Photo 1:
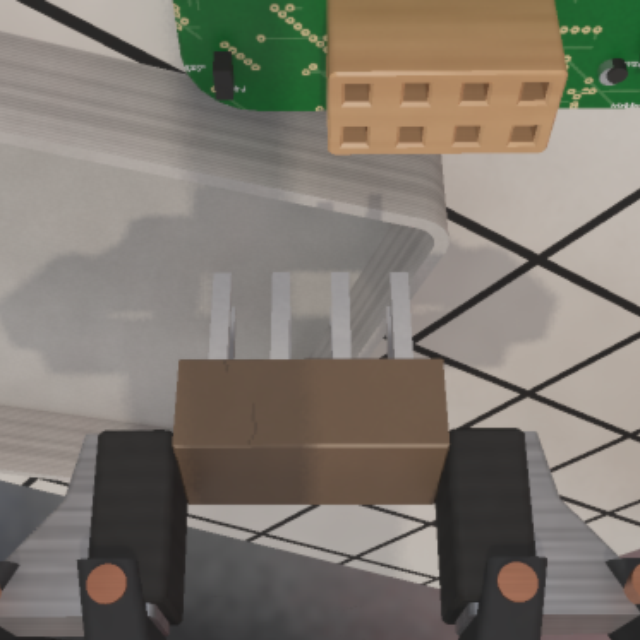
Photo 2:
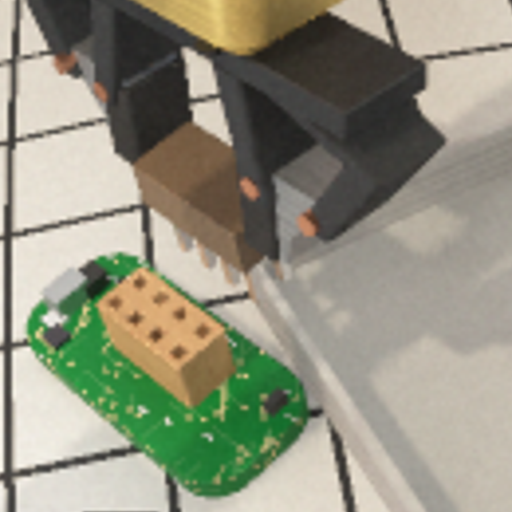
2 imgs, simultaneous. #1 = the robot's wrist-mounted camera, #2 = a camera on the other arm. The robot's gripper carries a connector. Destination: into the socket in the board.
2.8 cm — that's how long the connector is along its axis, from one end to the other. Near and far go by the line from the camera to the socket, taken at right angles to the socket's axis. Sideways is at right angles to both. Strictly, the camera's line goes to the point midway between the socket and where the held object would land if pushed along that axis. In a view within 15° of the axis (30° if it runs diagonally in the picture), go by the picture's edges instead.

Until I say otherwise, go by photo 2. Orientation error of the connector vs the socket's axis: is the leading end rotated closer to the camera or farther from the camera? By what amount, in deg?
0.9 degrees farther
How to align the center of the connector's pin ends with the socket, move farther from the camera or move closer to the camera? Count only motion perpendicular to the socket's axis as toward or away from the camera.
farther
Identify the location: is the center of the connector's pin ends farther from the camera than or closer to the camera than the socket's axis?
closer
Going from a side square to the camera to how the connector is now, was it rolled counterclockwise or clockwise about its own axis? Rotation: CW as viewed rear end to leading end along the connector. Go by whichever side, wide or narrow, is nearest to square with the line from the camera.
counterclockwise
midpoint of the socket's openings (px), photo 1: (442, 116)
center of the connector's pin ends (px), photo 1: (310, 294)
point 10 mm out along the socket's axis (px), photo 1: (447, 171)
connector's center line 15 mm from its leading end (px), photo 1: (310, 386)
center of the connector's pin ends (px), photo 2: (235, 261)
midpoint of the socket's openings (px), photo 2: (158, 314)
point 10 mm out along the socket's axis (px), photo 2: (149, 288)
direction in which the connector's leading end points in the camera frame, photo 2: [0.03, 0.50, 0.87]
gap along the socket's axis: 0.021 m
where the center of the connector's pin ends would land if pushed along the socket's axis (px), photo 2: (249, 318)
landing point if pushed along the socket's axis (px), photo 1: (310, 181)
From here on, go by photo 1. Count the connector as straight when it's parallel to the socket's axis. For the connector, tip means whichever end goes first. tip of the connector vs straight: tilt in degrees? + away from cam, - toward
+1.6°
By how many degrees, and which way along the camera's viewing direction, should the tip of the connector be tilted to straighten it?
1.6° toward the camera
